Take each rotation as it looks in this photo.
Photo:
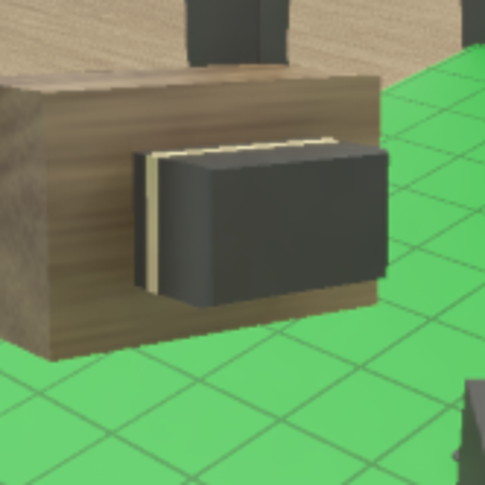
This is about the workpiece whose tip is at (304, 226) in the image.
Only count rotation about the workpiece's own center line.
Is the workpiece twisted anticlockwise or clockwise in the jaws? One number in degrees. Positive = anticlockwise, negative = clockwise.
-9

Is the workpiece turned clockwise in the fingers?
Yes
